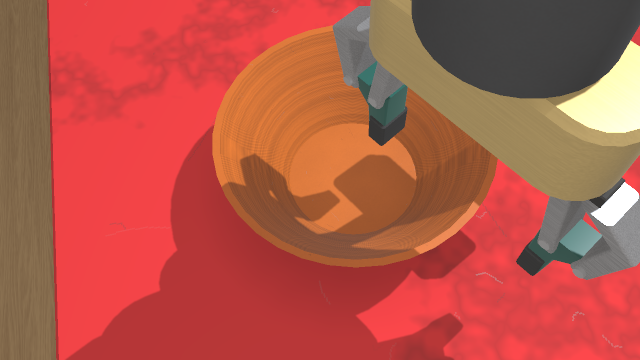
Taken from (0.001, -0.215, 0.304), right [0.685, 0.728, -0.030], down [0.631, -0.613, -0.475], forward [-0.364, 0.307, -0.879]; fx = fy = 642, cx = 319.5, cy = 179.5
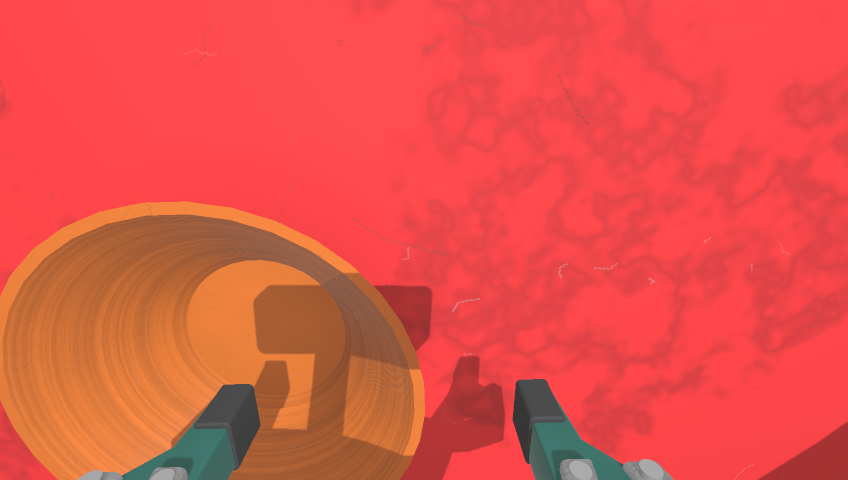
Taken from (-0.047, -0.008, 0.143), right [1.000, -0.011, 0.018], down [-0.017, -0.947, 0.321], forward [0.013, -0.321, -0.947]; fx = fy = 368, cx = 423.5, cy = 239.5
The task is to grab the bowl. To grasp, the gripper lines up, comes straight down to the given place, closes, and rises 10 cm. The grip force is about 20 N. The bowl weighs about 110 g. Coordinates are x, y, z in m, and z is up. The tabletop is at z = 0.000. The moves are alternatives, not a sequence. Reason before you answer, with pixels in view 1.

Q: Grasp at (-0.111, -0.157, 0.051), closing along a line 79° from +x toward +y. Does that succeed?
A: Open fingertips: (180, 255) and (331, 170)
Their height above the table: 0.051 m
Way in: clear.
Between the pads: nothing. They close 0.004 m short of it.
Answer: No

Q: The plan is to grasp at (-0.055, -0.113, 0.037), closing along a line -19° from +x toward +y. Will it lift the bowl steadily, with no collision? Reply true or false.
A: Open fingertips: (379, 179) and (461, 324)
Their height above the table: 0.037 m
Way in: clear.
The fingers overlap it by 0.010 m from their tips.
Width at the pads: 0.010 m
Once gripped, the pads press on it about 20° from head-on.
Weight: about 110 g
Center of mass: (353, 161), 0.062 m horizontally from the middle of where it's gripped
That's more twist than the pads can resist.
Answer: false
